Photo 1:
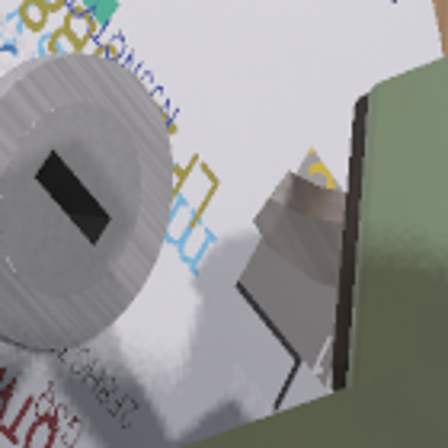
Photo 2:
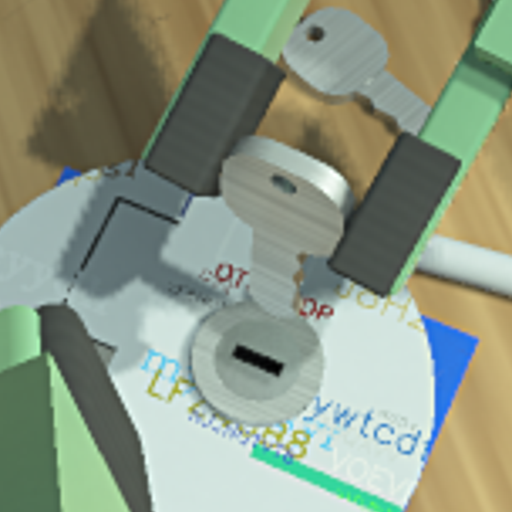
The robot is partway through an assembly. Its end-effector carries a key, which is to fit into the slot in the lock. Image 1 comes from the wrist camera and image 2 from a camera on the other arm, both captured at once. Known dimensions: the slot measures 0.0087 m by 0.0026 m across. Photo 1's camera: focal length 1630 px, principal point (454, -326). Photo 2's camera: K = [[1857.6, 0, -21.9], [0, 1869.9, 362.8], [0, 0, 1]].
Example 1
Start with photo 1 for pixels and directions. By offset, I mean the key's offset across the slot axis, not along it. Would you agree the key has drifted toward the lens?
Yes
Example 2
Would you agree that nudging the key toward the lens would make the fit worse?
Yes
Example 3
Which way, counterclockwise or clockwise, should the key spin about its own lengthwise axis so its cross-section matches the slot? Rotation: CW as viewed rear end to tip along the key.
counterclockwise
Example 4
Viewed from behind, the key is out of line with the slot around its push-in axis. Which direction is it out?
Clockwise
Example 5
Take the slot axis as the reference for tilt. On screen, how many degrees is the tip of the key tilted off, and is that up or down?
5°, up
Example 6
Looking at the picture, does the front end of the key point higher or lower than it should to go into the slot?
higher
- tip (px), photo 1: (269, 219)
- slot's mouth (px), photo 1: (73, 198)
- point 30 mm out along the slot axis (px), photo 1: (379, 228)
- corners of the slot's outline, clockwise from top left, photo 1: (52, 148), (111, 218), (93, 246), (33, 176)
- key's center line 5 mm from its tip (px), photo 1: (324, 231)
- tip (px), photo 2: (275, 307)
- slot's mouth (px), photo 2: (257, 360)
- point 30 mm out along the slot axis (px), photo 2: (272, 286)
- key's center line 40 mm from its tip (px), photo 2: (290, 168)
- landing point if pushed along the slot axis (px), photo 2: (264, 358)
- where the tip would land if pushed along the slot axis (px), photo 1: (61, 198)
